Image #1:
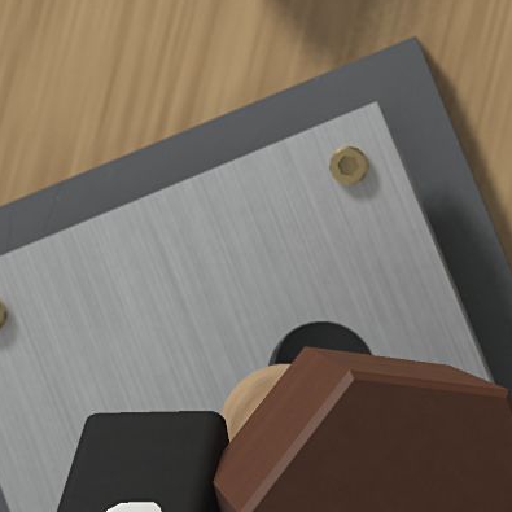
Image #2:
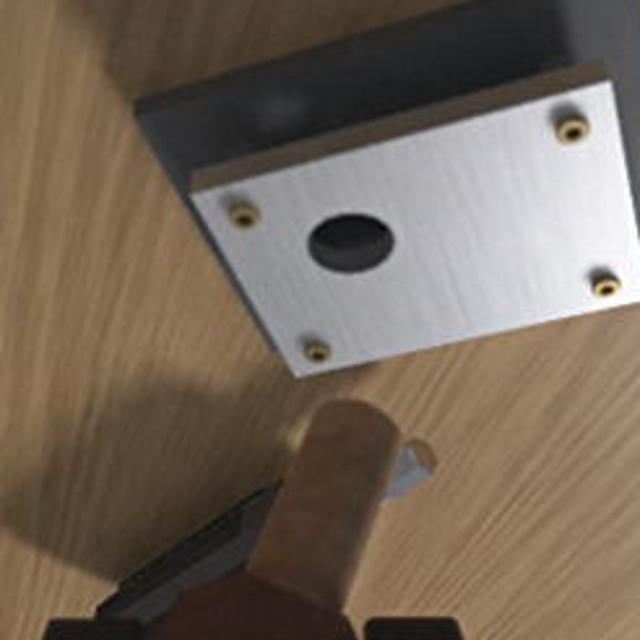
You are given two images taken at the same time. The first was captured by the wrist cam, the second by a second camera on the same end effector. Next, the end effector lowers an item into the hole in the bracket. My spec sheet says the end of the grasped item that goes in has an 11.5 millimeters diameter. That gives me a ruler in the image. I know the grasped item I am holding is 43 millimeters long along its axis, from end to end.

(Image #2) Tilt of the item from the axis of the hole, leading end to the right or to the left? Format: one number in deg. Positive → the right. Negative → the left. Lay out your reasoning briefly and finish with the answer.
Leading end at (361, 421)
20 mm back along its center line: (306, 561)
If it were straight, that would be at (371, 571)
The difference has a component of 64.7 px to the left
At about 9.1 px/mm, that's 64.7 / 9.1 = 7.1 mm
Its tail end leans asin(7.1 / 20) = 21° that way, so its leading end points to the right
Final answer: 21
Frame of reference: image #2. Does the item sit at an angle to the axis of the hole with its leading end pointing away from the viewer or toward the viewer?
Away
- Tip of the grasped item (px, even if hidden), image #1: (278, 425)
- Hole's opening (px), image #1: (321, 376)
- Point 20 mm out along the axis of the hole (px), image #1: (293, 407)
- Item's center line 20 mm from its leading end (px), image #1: (328, 465)
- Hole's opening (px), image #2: (350, 244)
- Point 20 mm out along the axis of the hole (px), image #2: (358, 358)
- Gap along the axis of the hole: 29.7 mm
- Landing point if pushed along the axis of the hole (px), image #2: (349, 244)
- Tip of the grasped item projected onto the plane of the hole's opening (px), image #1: (323, 376)
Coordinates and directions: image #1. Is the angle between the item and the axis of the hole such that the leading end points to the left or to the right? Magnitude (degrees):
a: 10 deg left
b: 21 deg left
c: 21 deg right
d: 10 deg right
b
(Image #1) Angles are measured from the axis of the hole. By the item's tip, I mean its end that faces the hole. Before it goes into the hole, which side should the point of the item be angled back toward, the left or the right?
It should be angled back toward the right.
